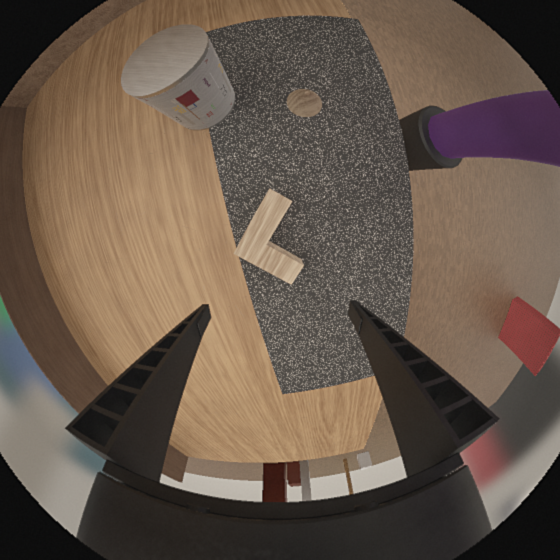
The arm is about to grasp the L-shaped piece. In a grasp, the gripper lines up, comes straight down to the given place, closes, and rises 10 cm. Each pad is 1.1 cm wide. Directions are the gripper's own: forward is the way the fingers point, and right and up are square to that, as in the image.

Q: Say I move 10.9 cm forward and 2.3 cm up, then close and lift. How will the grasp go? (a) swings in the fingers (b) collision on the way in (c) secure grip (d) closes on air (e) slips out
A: c

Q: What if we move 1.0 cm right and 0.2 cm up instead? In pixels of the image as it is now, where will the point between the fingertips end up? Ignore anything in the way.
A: [294, 307]

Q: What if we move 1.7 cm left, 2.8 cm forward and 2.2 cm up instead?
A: [255, 266]
